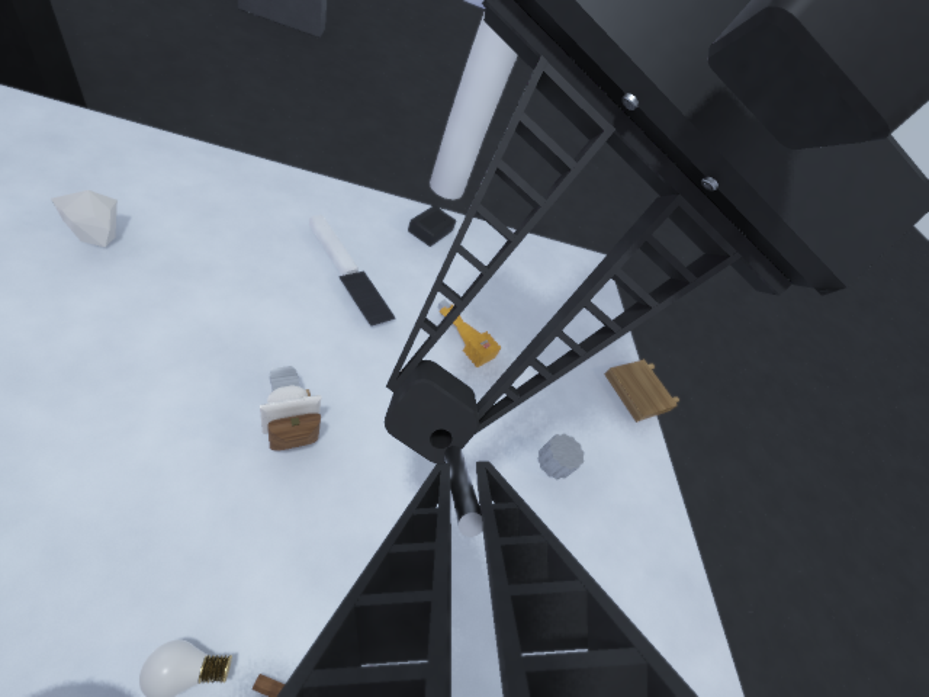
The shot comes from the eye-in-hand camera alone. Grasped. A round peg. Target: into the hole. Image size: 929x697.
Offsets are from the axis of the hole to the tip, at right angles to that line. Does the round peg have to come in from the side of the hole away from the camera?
Yes
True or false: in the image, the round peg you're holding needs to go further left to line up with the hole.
True
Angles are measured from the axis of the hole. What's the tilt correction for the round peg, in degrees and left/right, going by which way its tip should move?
5° right
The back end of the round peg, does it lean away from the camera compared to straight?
No
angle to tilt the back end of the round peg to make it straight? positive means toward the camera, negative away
-6°
